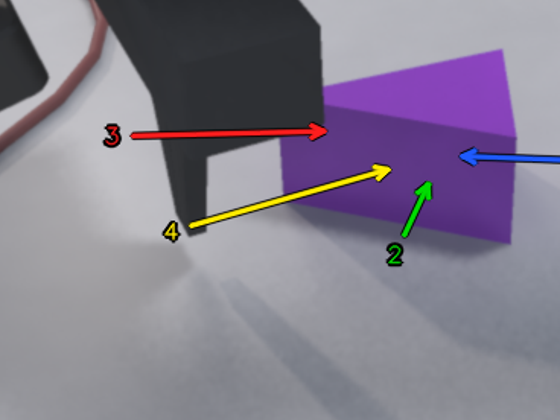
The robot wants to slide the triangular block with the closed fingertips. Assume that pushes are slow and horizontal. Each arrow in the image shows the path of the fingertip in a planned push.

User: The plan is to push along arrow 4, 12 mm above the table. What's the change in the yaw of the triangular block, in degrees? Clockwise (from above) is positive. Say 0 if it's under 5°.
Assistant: 22
